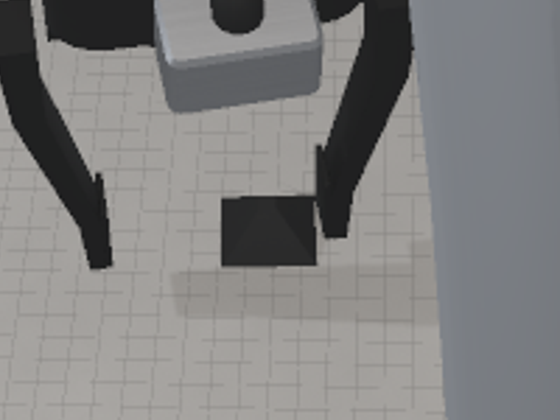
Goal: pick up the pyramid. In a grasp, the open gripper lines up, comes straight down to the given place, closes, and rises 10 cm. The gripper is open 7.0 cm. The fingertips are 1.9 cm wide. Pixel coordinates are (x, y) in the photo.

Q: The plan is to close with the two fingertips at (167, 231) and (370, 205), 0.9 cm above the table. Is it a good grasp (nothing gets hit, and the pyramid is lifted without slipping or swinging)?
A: No
